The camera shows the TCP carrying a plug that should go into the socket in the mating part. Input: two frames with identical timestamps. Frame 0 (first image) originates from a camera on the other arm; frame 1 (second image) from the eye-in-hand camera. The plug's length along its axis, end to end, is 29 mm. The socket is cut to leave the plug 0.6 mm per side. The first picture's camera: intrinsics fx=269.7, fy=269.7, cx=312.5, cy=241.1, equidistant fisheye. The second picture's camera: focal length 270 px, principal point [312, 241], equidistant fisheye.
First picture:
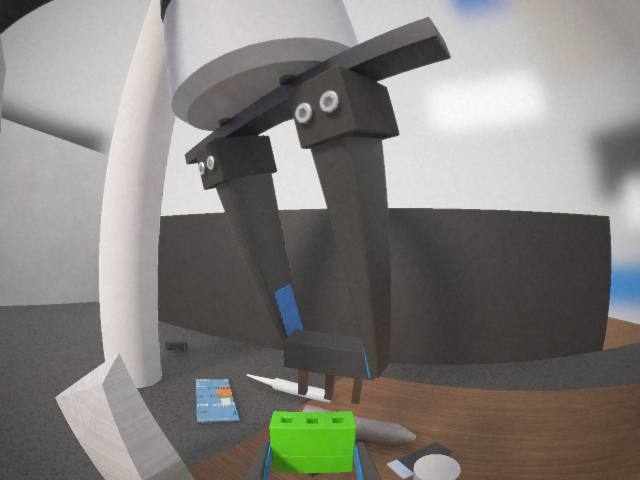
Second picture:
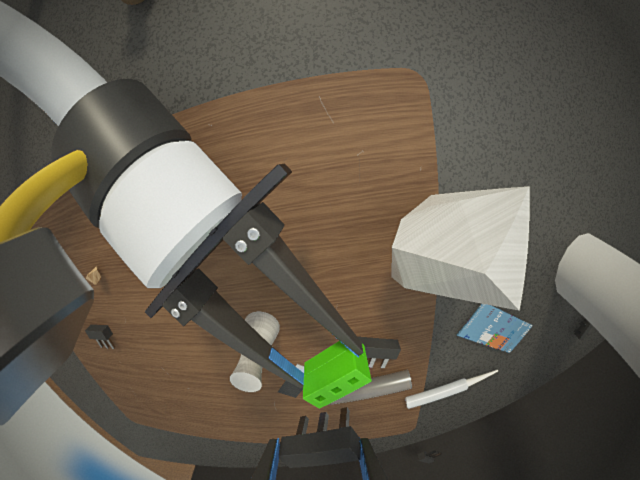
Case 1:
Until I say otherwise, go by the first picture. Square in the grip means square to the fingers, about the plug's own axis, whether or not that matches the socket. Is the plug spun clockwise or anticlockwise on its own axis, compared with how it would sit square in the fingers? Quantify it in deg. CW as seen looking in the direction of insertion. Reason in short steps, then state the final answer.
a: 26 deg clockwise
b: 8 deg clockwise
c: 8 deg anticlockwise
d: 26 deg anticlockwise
Across its leading end, its midline runs from [299, 392] to [359, 402]
Square in the fingers, that would run from [305, 385] to [354, 409]
So it's rolled about 26° anticlockwise
Answer: d
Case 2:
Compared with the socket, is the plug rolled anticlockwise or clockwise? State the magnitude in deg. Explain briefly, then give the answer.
Across its leading end, its midline runs from [299, 392] to [359, 402]
Matched to the socket, that would run from [297, 396] to [359, 397]
So it's rolled about 15° clockwise
Answer: 15 deg clockwise
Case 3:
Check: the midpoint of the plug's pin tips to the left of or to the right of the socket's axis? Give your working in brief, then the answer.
Leading end at [328, 397], socket at [312, 419]
Gap along the axis ≈ 14.2 mm
Pushed straight in, it lands at [328, 422]
Its miss has a component of 15.3 px to the right
Scale that way ≈ 2.16 px/mm
Offset = 15.3 / 2.16 = 7.1 mm
Answer: Right
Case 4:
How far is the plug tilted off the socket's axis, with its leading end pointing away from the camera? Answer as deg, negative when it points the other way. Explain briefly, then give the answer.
Leading end at [328, 397]
20 mm back along its center line: [331, 360]
If it were straight, that would be at [329, 357]
The difference has a component of 2.6 px nearer to the camera
At about 0.83 px/mm, that's 2.6 / 0.83 = 3.1 mm
Its tail end leans asin(3.1 / 20) = 9° that way, so its leading end points further from the camera
Answer: 9
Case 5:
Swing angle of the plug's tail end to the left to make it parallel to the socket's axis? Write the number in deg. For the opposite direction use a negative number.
2
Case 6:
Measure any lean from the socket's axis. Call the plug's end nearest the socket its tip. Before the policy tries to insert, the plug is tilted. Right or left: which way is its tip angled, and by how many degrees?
Left, 2 degrees
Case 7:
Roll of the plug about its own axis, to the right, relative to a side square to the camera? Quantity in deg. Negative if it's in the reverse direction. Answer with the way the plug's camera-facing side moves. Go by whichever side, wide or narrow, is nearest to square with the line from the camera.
-10
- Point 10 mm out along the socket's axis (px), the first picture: [312, 402]
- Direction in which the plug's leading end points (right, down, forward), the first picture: [-0.04, 1.00, 0.09]
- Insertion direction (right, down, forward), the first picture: [0.00, 1.00, -0.07]
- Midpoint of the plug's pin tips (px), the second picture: [324, 414]
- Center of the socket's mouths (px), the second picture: [336, 391]
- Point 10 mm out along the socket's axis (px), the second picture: [337, 405]
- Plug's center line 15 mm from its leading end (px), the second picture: [320, 436]
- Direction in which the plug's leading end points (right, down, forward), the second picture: [0.14, -0.26, 0.95]
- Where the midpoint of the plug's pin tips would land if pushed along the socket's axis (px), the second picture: [323, 394]
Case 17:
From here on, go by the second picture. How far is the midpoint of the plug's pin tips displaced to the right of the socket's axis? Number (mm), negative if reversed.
-7.1
